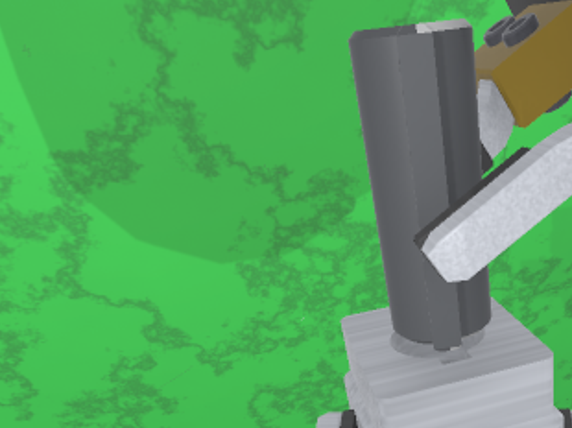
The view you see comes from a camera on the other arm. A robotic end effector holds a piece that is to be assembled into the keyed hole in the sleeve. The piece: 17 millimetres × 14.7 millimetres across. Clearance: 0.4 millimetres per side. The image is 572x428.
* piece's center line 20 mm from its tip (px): (427, 185)
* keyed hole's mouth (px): (437, 335)
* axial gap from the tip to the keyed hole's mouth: 5 mm
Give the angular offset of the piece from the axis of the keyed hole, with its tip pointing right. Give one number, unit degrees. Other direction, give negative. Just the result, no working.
0
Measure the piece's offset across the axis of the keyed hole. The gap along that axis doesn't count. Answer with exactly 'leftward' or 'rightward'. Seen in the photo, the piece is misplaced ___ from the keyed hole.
rightward
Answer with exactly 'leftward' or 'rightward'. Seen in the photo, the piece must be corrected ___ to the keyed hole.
leftward
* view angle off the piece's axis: 66 deg
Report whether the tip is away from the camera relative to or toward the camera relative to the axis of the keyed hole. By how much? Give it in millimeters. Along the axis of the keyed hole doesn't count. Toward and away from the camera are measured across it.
6 mm toward
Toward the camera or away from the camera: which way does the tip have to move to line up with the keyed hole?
away
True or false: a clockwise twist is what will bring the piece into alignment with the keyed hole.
False
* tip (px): (442, 324)
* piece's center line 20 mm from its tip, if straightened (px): (427, 185)
